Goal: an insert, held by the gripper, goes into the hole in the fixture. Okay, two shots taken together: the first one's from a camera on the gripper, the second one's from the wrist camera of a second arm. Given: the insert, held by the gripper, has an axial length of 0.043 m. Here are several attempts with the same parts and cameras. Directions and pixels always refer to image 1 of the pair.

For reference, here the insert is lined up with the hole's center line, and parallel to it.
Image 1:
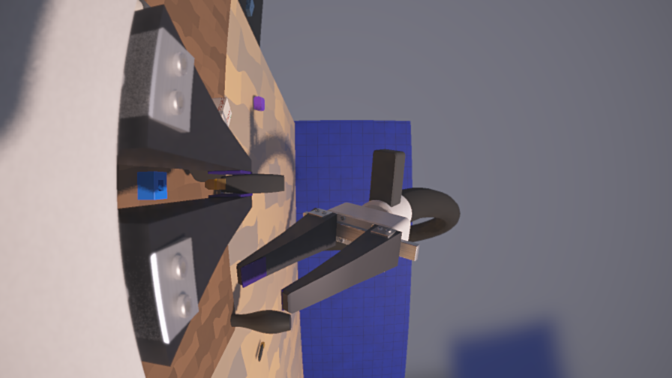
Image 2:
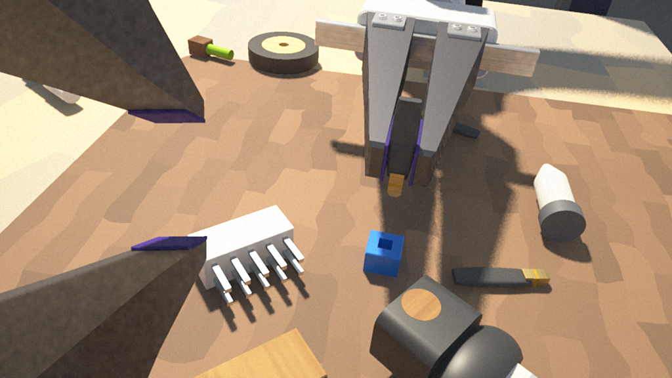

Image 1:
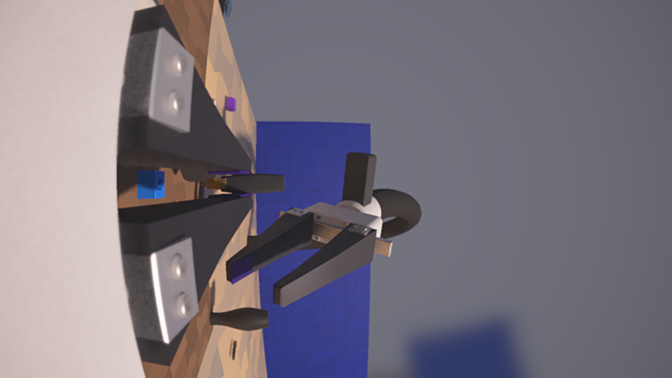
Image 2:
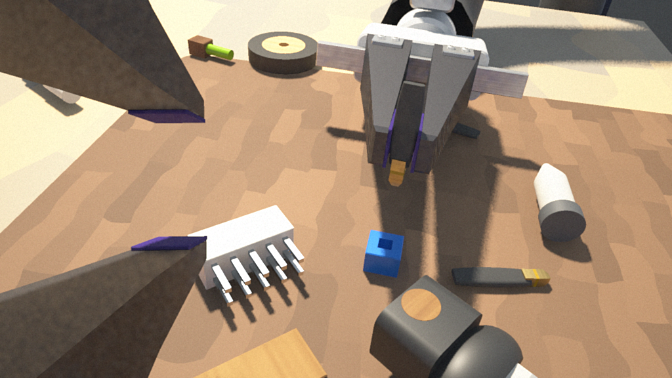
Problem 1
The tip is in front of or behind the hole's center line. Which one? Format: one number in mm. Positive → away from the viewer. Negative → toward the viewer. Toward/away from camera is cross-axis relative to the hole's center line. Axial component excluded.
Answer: -6
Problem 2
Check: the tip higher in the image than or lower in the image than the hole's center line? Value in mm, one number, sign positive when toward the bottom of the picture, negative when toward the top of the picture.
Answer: 0
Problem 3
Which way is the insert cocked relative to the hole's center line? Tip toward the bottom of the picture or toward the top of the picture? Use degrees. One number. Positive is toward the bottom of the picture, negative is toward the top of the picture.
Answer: 1
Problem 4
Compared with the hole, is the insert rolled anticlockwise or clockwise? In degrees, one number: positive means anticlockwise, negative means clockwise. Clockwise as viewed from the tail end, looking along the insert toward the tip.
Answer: -5
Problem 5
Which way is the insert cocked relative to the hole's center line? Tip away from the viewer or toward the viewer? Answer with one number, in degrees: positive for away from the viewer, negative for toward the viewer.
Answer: 8
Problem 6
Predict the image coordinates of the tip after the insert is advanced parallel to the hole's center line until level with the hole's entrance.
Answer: [156, 184]
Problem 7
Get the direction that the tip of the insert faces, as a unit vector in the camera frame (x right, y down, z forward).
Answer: [-1.00, 0.01, -0.04]

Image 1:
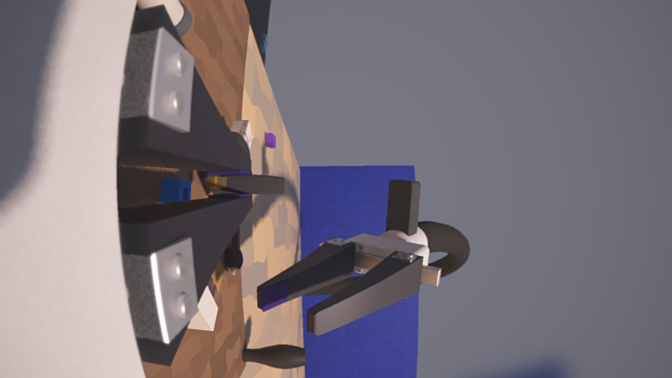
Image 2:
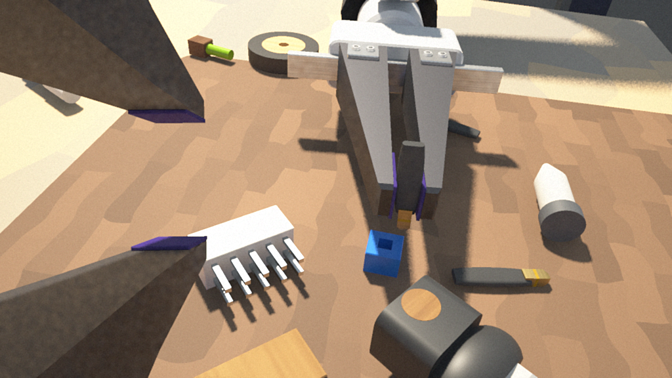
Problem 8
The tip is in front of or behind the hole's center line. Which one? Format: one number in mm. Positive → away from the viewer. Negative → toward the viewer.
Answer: 1
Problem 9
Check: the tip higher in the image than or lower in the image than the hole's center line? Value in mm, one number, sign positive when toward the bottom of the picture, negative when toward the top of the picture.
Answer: -6
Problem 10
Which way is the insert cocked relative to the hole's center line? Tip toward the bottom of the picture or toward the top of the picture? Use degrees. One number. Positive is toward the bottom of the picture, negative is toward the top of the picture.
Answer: -3
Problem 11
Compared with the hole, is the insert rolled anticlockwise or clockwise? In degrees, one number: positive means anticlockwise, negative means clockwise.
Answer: 3
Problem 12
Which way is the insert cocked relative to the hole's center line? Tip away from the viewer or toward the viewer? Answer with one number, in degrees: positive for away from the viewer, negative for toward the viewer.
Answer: -2
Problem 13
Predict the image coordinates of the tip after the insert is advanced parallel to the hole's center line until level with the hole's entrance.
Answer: [186, 182]
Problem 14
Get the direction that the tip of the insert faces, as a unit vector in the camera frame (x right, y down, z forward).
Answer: [-1.00, -0.04, -0.07]
